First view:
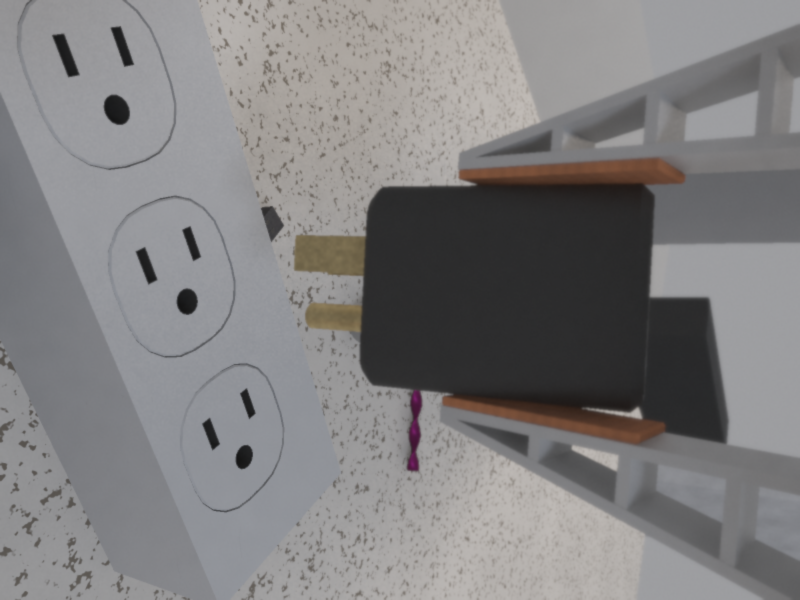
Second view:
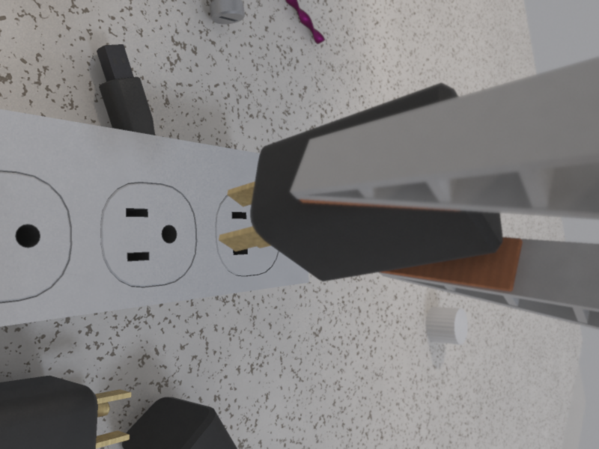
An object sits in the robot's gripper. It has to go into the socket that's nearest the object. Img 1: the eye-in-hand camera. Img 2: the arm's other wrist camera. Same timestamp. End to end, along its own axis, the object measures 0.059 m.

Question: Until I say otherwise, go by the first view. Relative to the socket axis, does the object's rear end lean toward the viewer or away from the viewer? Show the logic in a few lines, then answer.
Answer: If it were straight, the object would be seen about 51° from end-on
It's seen about 61° from end-on
Its rear end leans 61 - 51 = 10° away from the viewer, so its tip points toward the viewer
So: Away
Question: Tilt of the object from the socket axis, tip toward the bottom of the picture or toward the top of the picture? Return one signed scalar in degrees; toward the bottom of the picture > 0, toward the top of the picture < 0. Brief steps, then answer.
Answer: Tip at (311, 283)
50 mm back along its center line: (591, 296)
If it were straight, that would be at (580, 282)
The difference has a component of 15.6 px toward the bottom of the picture
At about 6.59 px/mm, that's 15.6 / 6.59 = 2.4 mm
Its rear end leans asin(2.4 / 50) = 3° that way, so its tip points toward the top of the picture
So: -3
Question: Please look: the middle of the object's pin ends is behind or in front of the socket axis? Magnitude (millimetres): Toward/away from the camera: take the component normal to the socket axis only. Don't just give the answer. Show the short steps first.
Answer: The first view: tip at (311, 283), socket at (178, 276)
The second view: tip at (243, 229), socket at (152, 234)
Let g be the gap along the axis, d the offset away from the first view's camera, and s the offset downward in the first view
s ≈ 1.6 mm
In the first view it looks 23.4 mm out along the axis: 0.64 g + 0.77 d - 0.01 s = 23.4
In the second view it looks 0.6 mm across the axis (down is positive): -0.9 d + 0.44 s = 0.6
Solving: g = 36.4 mm, d = 0.1 mm
So: Behind, 0.1 mm
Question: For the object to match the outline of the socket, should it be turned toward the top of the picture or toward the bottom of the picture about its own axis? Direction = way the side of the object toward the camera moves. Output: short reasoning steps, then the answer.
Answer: Across its tip, its midline runs from (309, 327) to (313, 239)
Matched to the socket, that would run from (318, 322) to (303, 242)
So it's rolled about 26° toward the top of the picture
So: Down
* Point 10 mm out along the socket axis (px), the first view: (211, 276)
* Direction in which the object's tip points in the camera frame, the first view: [-0.93, -0.05, 0.36]
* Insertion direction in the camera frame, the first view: [-0.85, -0.01, 0.52]
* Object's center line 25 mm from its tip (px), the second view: (328, 208)
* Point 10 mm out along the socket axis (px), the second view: (173, 232)
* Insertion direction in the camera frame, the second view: [-0.78, 0.06, 0.62]
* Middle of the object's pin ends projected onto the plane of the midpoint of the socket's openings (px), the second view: (157, 235)
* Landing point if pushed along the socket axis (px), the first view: (179, 284)
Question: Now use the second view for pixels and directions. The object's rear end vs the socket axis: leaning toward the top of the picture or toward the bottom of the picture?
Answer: Up
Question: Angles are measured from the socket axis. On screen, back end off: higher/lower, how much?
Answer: Higher, 8°
